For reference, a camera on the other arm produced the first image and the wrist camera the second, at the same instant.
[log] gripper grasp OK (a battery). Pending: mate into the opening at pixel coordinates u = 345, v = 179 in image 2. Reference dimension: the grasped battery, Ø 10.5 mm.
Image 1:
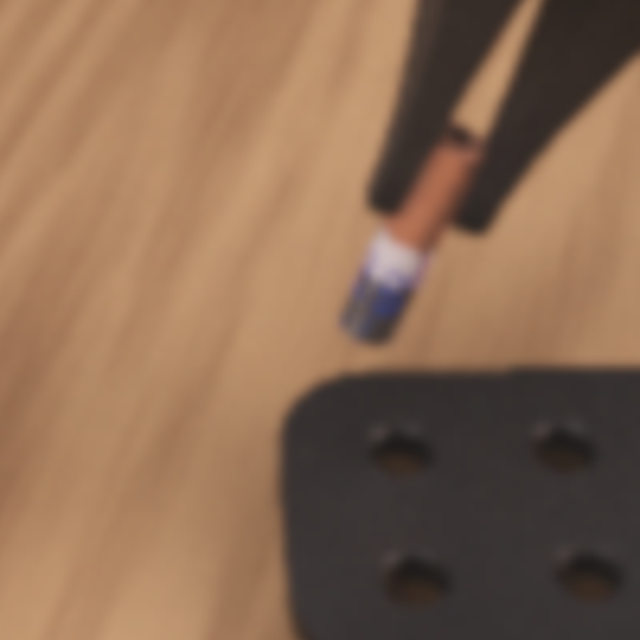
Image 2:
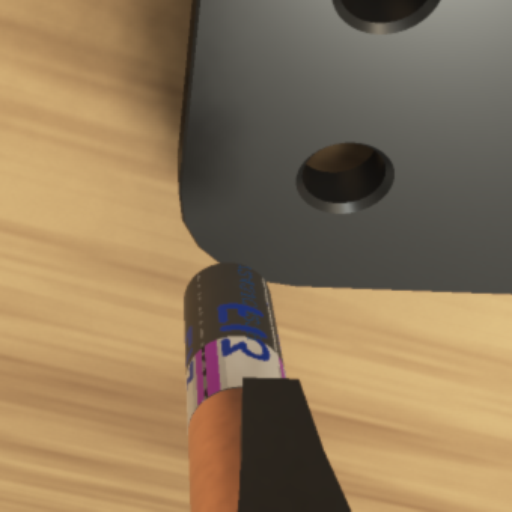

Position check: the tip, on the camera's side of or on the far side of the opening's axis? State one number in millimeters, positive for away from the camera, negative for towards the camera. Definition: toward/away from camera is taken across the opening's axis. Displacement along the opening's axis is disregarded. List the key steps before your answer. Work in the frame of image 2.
Image 2: tip at (227, 299), opening at (345, 179)
Image 1: tip at (365, 328), opening at (400, 450)
Let g be the gap along the axis, d the offset away from image 2's camera, and s the offset to the right in image 2
s ≈ -16.8 mm
In image 2 it looks 11.1 mm out along the axis: 0.72 g + 0.69 d + 0.06 s = 11.1
In image 1 it looks 21.1 mm out along the axis: 0.69 g - 0.27 d - 0.67 s = 21.1
Solving: g = 15.0 mm, d = 1.9 mm
=> 1.9

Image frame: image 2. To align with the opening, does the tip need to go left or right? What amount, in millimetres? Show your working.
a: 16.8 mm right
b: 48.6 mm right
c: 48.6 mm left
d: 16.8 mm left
Tip at (227, 299), opening at (345, 179)
Gap along the axis ≈ 15.0 mm
Pushed straight in, it lands at (219, 206)
Its miss has a component of 128.0 px left
Scale that way ≈ 7.63 px/mm
Offset = 128.0 / 7.63 = 16.8 mm
=> a

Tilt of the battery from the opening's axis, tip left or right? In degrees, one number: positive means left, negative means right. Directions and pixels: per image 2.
3

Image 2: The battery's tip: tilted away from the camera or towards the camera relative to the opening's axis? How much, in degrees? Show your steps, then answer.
If it were straight, the battery would be seen about 52° from end-on
It's seen about 34° from end-on
Its back end leans 52 - 34 = 18° towards the camera, so its tip points away from the camera
=> 18° away

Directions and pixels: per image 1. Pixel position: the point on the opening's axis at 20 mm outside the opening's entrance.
(407, 369)

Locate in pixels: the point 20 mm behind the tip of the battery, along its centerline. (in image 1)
(406, 245)

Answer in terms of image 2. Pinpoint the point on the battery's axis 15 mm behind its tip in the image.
(236, 383)

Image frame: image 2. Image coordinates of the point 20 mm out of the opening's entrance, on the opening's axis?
(375, 307)

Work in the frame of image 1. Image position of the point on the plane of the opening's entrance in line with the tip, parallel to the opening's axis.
(361, 388)

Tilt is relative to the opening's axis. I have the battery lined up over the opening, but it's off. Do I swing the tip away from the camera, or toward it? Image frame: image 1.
Away from the camera.
